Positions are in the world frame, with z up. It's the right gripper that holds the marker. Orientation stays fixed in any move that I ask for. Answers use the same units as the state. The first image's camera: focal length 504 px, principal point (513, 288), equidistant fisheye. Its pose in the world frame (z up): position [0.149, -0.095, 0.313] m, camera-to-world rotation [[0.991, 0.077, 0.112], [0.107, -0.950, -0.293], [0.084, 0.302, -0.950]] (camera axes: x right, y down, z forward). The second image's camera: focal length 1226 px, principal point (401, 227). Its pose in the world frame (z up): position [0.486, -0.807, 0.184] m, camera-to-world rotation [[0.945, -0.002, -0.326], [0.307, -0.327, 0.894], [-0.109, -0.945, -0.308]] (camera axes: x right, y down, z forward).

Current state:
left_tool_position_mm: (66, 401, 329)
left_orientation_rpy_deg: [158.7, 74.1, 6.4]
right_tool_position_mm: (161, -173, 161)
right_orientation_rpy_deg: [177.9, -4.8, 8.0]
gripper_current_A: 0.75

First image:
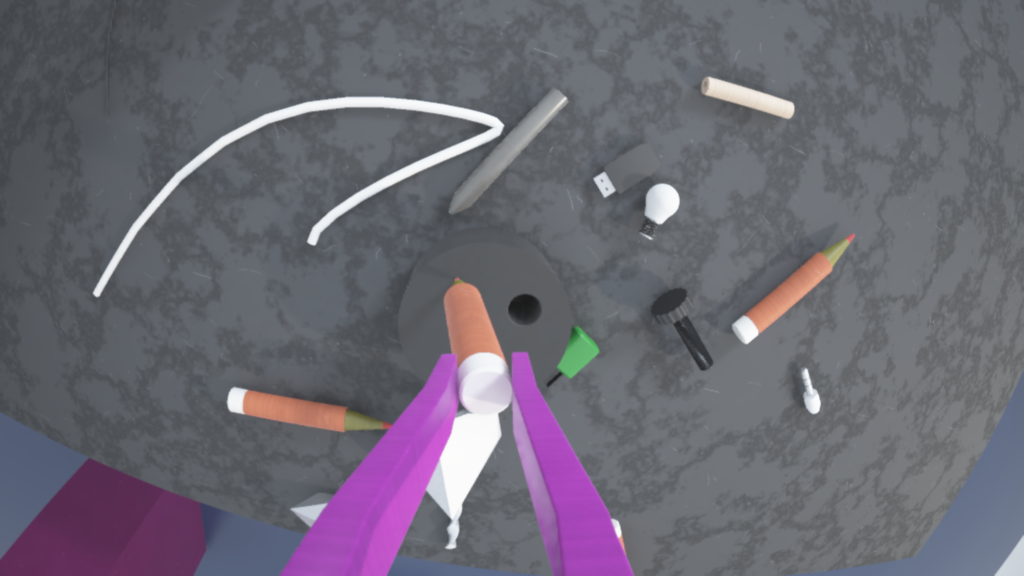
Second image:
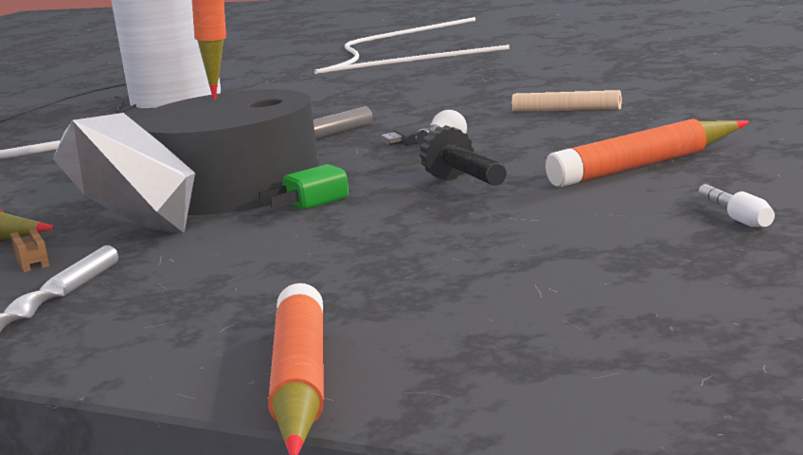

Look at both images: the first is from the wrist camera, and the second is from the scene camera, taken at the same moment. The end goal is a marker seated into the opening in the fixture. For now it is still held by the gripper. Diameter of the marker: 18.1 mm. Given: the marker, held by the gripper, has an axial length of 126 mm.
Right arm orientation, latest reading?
[177.9, -4.8, 8.0]
